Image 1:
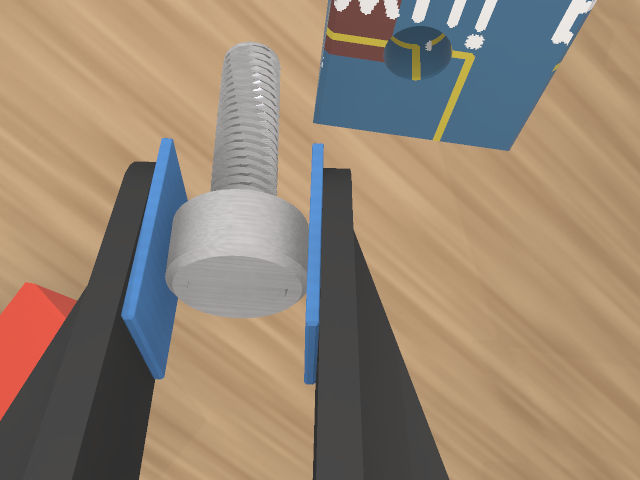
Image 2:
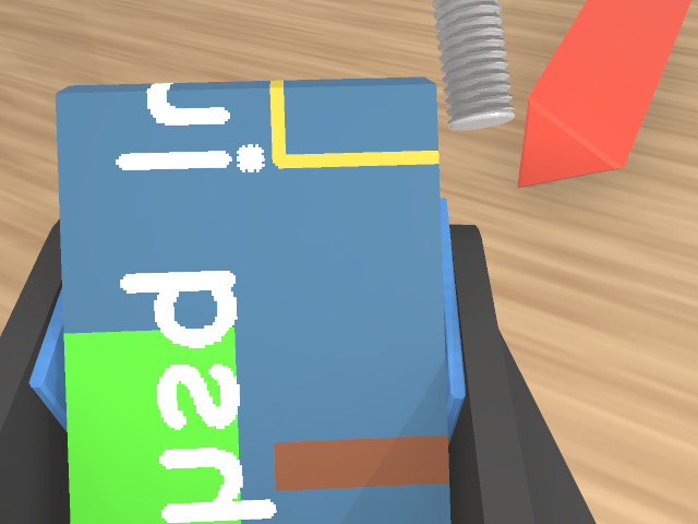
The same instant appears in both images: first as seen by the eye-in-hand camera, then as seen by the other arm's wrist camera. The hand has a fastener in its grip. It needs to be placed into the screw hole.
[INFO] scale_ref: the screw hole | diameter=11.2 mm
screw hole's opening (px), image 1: (417, 54)
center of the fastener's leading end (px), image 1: (251, 63)
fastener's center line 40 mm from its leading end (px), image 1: (239, 263)
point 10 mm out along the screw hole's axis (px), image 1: (417, 97)
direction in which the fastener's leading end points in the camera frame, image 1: [-0.01, -0.84, 0.55]
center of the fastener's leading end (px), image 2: (481, 123)
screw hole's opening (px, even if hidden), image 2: (295, 123)
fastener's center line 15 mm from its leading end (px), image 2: (468, 21)
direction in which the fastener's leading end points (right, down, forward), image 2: [0.13, 0.99, 0.04]
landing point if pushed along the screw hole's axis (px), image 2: (481, 127)
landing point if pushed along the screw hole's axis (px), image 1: (252, 61)
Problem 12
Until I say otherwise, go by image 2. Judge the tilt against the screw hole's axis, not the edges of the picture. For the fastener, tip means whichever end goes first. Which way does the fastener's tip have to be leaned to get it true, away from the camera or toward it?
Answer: Toward
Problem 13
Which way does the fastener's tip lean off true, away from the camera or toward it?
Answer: Away
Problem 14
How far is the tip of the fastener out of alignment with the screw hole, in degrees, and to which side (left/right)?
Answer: 6 degrees, right
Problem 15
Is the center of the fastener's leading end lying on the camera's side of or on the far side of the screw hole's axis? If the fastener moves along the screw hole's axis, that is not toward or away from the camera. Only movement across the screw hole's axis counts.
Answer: far side
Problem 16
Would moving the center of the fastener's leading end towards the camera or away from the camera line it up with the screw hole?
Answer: towards
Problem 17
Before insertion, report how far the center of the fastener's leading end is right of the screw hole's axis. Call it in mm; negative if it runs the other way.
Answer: +26.2
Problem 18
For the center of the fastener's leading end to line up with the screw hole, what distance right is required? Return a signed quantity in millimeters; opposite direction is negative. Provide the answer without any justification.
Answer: -26.2
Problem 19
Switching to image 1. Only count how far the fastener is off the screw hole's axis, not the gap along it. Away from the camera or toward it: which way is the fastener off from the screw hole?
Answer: away
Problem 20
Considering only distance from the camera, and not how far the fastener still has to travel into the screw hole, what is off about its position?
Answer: It is too far from the camera
